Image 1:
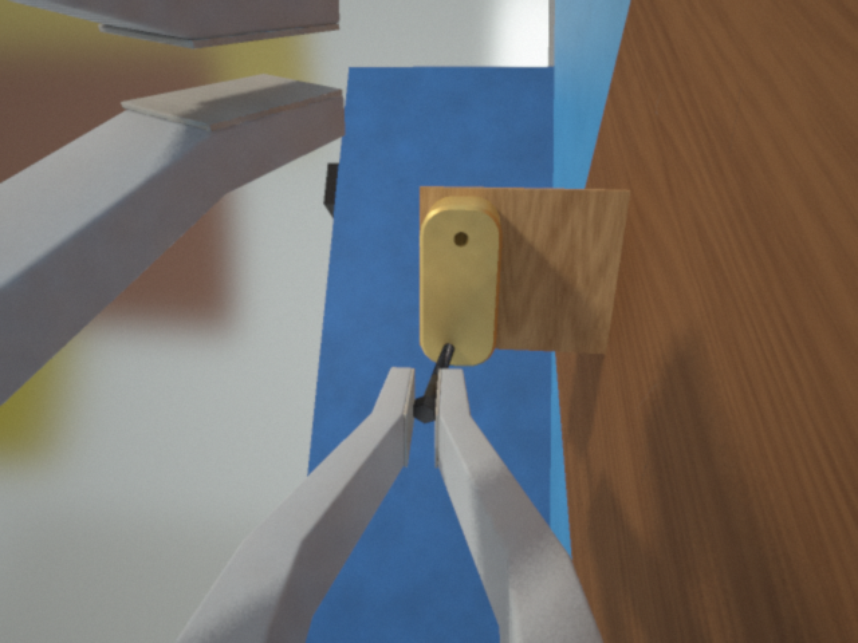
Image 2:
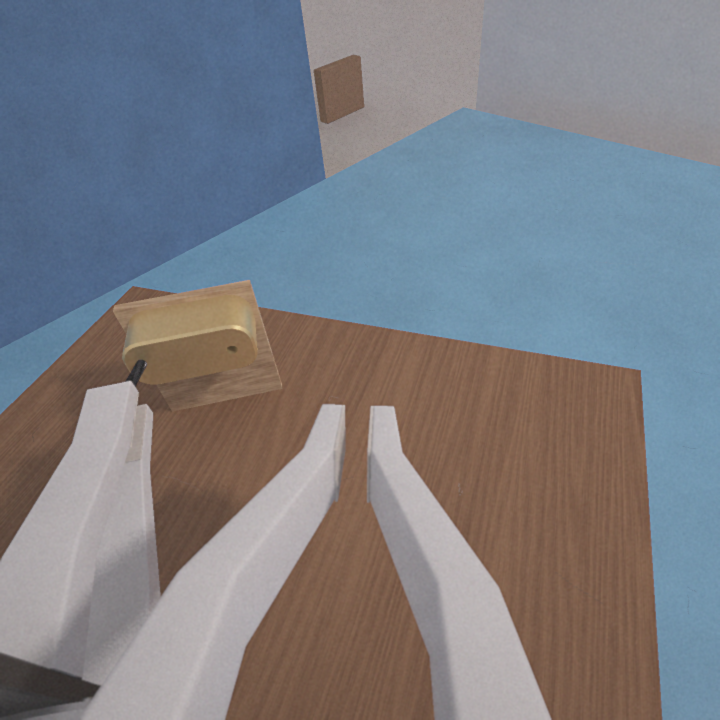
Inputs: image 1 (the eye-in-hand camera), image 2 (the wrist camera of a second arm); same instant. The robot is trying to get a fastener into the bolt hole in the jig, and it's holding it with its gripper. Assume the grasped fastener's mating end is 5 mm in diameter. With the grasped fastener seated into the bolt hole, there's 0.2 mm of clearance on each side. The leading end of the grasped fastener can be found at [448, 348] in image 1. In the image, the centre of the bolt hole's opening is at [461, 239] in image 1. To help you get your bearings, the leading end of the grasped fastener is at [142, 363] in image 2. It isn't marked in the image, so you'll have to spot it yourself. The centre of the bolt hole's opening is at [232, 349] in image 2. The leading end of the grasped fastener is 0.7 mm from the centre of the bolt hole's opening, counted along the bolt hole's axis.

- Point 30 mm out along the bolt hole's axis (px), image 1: [457, 261]
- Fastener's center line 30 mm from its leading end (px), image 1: [429, 398]
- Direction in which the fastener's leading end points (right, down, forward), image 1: [0.24, -0.51, 0.82]
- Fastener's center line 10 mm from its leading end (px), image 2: [134, 376]
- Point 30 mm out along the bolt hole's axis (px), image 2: [232, 395]
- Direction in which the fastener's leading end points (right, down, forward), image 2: [-0.01, -0.61, 0.79]
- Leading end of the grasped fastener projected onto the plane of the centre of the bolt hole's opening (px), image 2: [142, 362]
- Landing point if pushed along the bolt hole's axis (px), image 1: [449, 347]
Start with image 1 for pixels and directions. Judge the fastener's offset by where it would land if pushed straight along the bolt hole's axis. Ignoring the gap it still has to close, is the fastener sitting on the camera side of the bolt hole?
No
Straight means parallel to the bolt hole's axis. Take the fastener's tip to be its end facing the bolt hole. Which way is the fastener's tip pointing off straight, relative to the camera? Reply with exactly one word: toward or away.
toward
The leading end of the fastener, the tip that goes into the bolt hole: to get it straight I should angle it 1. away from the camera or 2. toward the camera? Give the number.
1
